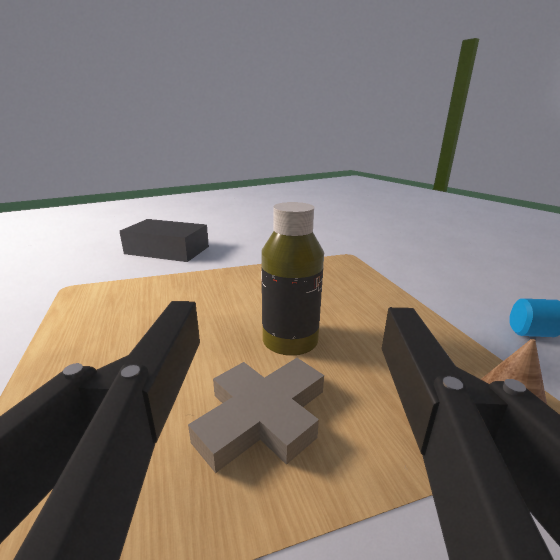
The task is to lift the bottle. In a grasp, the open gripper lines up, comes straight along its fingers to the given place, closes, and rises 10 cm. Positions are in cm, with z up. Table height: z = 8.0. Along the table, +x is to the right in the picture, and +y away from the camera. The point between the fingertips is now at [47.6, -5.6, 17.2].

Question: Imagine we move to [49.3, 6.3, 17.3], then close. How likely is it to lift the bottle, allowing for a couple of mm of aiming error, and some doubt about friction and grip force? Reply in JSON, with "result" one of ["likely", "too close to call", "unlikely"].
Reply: {"result": "too close to call"}

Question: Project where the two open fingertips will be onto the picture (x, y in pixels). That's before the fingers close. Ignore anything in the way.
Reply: [259, 230] and [361, 232]

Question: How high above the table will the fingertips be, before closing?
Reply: 9.3 cm
